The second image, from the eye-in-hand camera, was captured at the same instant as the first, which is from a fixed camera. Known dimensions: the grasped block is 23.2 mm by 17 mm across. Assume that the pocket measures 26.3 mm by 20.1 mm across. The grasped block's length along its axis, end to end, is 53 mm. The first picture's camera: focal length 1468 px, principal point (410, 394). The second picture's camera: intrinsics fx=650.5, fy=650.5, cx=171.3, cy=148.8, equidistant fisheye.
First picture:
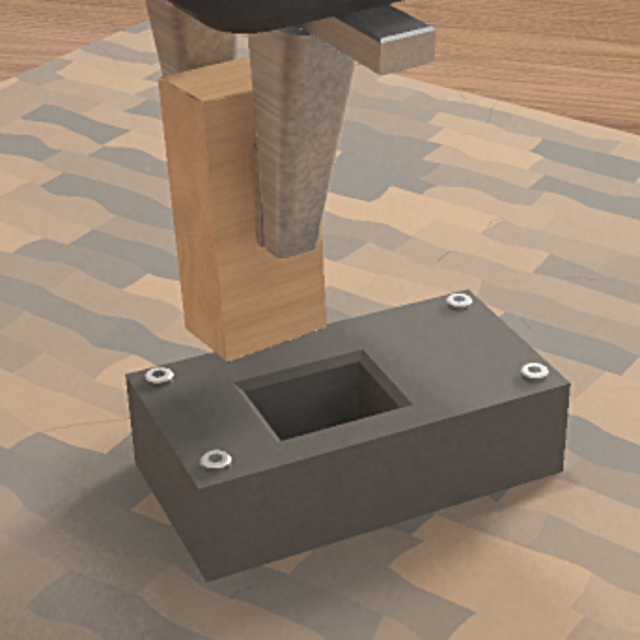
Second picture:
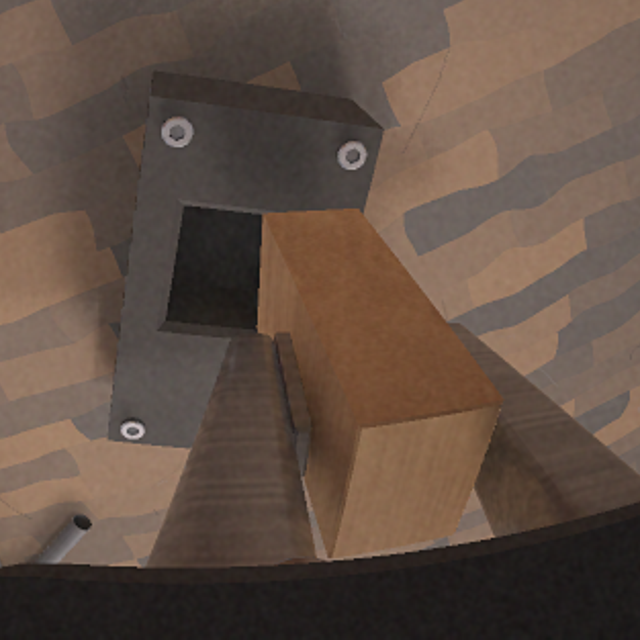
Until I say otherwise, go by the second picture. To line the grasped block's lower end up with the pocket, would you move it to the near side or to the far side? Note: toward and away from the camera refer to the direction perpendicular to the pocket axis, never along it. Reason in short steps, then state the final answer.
The second picture: tip at (306, 269), pocket at (225, 275)
The first picture: tip at (256, 329), pocket at (322, 393)
Let g be the gap along the axis, d the offset away from the second picture's camera, and s the offset to the right in the second picture
s ≈ 14.9 mm
In the second picture it looks 1.5 mm out along the axis: 0.5 g + 0.86 d - 0.1 s = 1.5
In the first picture it looks 13.4 mm out along the axis: 0.83 g + 0.41 d + 0.37 s = 13.4
Solving: g = 10.9 mm, d = -2.9 mm
Final answer: far side
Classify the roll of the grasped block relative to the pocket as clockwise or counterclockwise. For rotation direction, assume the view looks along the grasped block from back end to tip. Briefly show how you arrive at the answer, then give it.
Across its tip, its midline runs from (259, 272) to (351, 266)
Matched to the pocket, that would run from (260, 266) to (349, 272)
So it's rolled about 9° counterclockwise
Final answer: counterclockwise
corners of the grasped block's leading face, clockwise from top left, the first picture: (185, 330), (282, 297), (327, 328), (227, 363)
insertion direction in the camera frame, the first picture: [-0.01, 0.83, 0.55]
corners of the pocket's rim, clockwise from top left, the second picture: (184, 208), (288, 220), (261, 334), (165, 325)
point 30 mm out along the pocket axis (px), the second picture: (240, 369)
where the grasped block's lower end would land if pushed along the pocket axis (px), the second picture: (295, 242)
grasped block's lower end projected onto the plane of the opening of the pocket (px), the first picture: (258, 374)
